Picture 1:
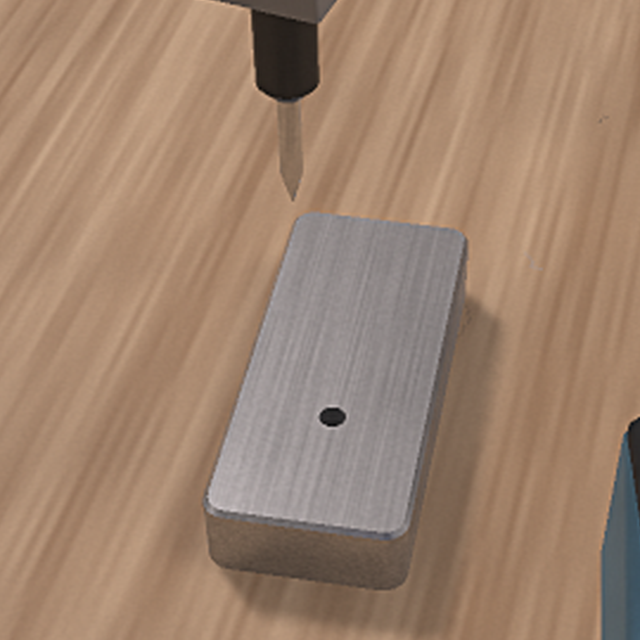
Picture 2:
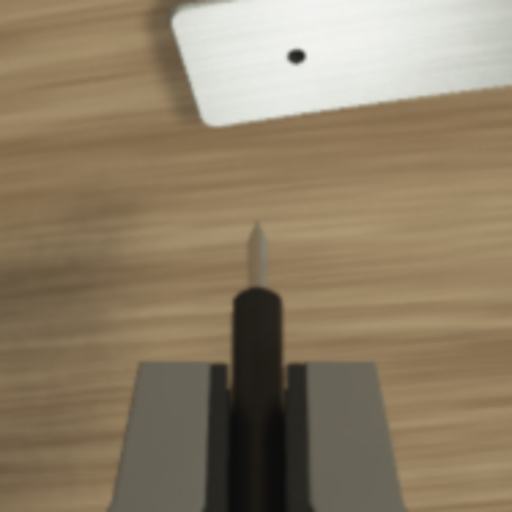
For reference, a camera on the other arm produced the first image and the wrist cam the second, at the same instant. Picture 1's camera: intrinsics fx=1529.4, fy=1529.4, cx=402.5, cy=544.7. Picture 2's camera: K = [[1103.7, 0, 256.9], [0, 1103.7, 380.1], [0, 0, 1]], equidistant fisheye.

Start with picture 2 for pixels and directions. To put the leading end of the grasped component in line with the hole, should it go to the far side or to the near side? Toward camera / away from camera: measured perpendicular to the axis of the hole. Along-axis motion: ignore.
far side
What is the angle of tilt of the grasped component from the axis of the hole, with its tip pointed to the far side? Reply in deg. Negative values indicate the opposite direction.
0
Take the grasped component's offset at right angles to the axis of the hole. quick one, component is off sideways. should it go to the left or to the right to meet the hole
to the right
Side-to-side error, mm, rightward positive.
-7.0 mm
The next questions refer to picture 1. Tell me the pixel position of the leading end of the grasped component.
(293, 200)
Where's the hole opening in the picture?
(332, 416)
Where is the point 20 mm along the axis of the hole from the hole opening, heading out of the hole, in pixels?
(329, 313)
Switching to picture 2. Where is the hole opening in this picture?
(296, 56)
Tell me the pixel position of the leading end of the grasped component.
(257, 221)
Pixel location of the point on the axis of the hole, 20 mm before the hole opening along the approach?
(299, 127)
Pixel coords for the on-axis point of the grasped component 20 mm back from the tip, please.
(257, 322)
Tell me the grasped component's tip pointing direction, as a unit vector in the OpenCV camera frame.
[0.00, -0.81, 0.59]
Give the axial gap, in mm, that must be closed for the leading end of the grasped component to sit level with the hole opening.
43.5 mm
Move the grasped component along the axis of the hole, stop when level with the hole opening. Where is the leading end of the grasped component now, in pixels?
(257, 50)
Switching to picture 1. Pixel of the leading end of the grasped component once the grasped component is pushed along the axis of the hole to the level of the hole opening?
(304, 447)
